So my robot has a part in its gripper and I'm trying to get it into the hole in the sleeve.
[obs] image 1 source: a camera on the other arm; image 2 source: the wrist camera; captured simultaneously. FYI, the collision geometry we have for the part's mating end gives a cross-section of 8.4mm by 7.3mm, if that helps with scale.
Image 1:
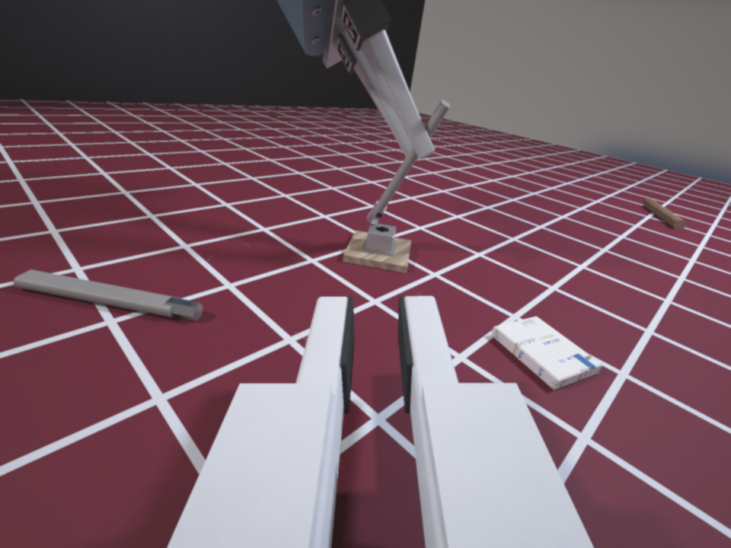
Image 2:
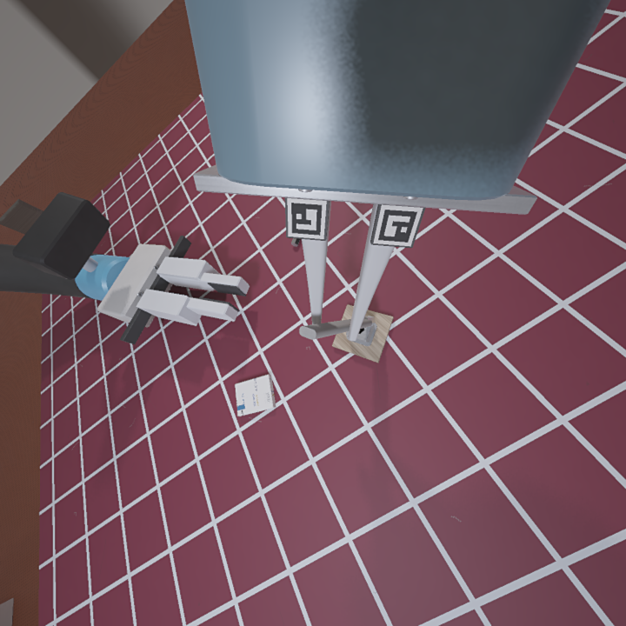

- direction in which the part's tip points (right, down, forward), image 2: [0.59, -0.05, 0.81]
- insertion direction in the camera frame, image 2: [0.36, 0.28, 0.89]
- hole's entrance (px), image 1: [382, 229]
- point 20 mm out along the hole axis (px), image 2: [353, 322]
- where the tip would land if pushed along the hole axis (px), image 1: [371, 223]
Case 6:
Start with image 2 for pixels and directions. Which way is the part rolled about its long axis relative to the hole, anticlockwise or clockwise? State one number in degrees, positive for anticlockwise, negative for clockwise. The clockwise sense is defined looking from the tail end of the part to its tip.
0
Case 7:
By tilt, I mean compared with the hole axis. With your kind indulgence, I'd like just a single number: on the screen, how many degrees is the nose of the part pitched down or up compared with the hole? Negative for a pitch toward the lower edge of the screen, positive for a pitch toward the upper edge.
+17°
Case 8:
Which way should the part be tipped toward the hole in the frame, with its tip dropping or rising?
dropping
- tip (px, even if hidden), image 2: [370, 320]
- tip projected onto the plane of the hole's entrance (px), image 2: [371, 321]
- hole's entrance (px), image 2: [358, 328]
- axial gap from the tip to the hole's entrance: 2 mm
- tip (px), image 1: [371, 220]
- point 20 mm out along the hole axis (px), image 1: [387, 198]
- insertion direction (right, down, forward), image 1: [-0.12, 0.87, 0.48]
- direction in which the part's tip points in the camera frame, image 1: [-0.46, 0.66, 0.60]
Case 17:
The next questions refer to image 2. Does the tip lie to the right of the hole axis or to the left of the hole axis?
right
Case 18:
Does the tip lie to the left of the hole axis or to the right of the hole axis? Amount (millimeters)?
right, 10 mm
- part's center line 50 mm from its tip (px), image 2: [339, 326]
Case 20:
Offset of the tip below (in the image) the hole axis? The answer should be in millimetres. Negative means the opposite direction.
-5
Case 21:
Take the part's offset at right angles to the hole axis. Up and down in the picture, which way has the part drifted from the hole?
Up
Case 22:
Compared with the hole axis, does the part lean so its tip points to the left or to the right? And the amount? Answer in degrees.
right, 16 degrees
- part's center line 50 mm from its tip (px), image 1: [412, 155]
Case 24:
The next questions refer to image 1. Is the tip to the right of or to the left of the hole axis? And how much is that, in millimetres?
left, 8 mm
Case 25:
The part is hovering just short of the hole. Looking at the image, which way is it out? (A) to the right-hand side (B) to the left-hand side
B
